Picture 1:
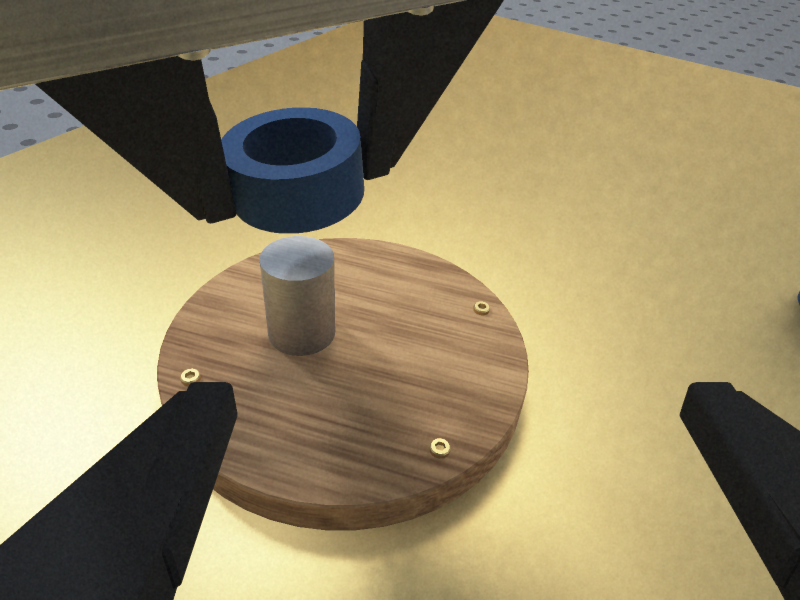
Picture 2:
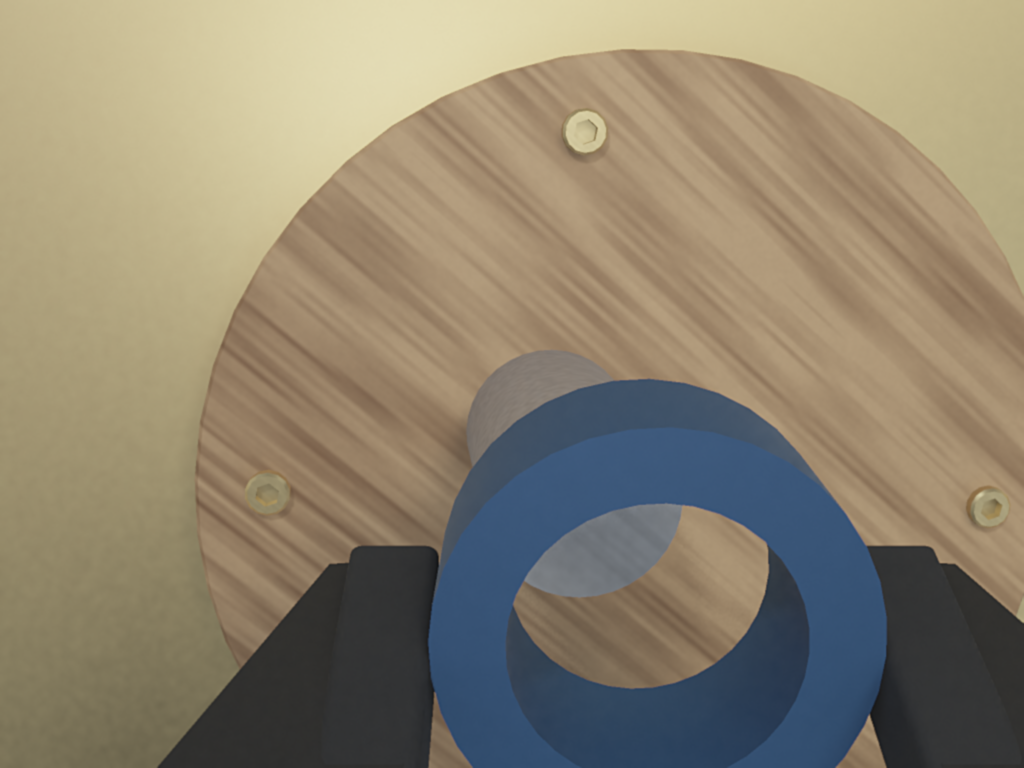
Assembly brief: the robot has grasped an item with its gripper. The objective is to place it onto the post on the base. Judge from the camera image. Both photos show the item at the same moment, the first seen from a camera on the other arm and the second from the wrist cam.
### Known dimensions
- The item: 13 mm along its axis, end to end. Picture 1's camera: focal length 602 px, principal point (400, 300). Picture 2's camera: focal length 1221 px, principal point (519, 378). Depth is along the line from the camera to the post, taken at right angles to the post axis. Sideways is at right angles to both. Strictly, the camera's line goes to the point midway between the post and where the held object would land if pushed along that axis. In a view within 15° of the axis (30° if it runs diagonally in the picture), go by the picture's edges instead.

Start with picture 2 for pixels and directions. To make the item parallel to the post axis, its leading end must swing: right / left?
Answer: Left

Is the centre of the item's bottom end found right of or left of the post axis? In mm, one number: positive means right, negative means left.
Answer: 1.4

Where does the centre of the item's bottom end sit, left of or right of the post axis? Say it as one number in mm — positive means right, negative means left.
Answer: 1.4
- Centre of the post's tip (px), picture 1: (297, 257)
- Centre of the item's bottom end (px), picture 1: (299, 194)
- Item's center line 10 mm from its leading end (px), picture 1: (292, 154)
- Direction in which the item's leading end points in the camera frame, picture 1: [0.02, 0.72, 0.70]
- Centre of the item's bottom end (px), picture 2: (637, 568)
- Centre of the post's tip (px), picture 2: (583, 502)
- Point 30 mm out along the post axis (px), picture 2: (655, 648)
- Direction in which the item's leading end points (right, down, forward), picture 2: [0.00, -0.23, 0.97]
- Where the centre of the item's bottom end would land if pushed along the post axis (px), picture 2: (600, 498)
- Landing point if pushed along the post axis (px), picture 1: (302, 255)

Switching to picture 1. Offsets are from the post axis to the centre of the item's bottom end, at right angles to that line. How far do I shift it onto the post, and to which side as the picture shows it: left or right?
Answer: 1.3 mm to the left

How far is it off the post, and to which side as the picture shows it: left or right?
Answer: 1.3 mm to the right

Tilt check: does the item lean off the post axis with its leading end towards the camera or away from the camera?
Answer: Away

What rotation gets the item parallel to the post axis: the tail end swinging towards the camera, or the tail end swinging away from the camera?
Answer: Away
